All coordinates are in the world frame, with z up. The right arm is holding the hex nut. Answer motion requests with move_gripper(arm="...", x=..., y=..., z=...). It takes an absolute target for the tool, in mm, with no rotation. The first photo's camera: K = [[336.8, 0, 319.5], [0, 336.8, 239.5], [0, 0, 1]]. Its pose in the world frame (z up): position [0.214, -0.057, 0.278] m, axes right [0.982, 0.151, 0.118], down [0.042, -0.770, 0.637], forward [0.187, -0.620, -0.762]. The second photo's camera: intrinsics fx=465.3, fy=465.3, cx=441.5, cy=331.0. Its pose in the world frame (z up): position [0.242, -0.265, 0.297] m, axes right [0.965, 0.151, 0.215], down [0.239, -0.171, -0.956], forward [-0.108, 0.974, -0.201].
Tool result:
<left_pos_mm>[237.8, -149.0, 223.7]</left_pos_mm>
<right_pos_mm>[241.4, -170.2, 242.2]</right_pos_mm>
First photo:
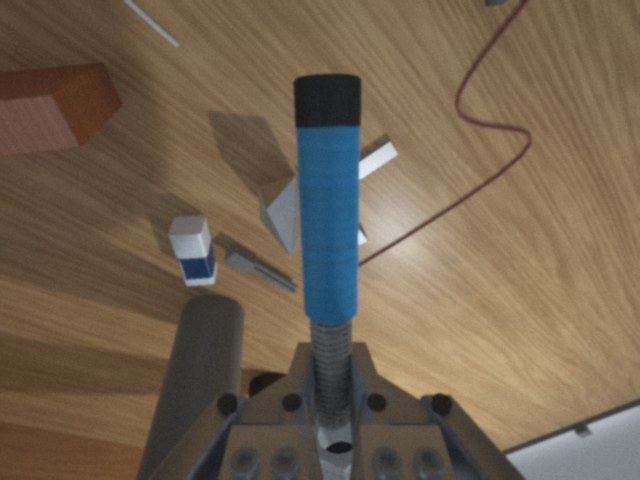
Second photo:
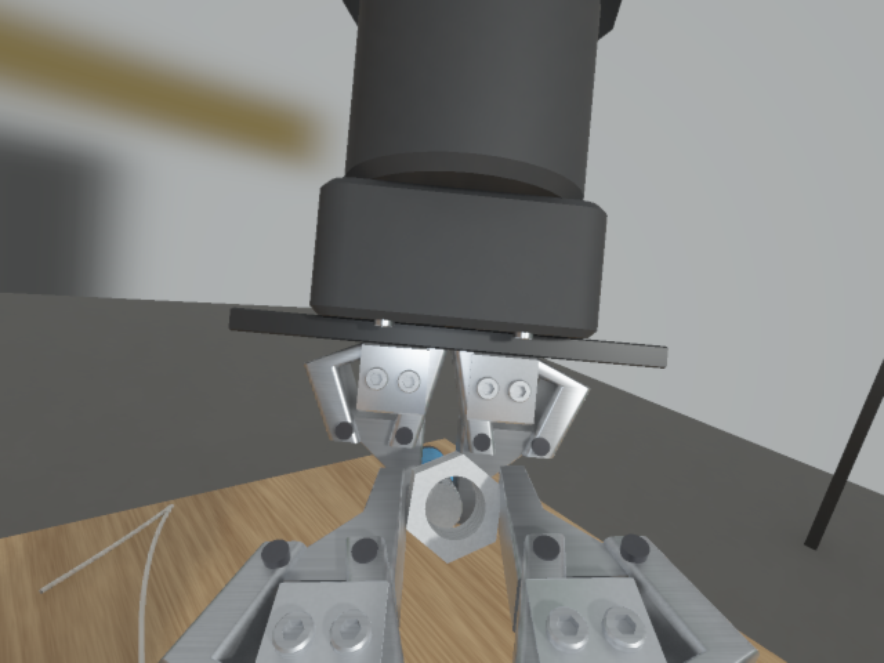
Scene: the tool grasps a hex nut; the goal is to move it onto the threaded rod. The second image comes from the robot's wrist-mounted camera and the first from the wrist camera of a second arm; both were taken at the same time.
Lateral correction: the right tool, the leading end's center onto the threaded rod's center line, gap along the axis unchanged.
move_gripper(arm="right", x=240.1, y=-171.6, z=239.2)
